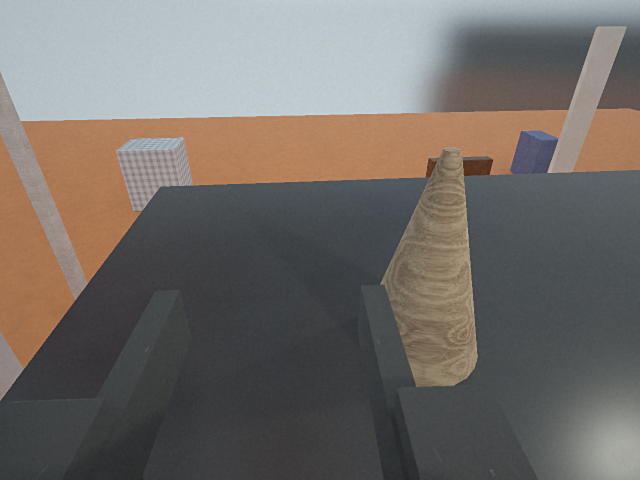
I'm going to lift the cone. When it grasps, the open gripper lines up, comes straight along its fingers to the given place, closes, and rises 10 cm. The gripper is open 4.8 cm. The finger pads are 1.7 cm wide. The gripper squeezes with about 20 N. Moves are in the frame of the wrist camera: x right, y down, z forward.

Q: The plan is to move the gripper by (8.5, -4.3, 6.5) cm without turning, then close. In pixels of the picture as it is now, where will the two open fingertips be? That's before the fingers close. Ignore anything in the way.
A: (424, 190) and (526, 188)

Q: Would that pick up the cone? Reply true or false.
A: false
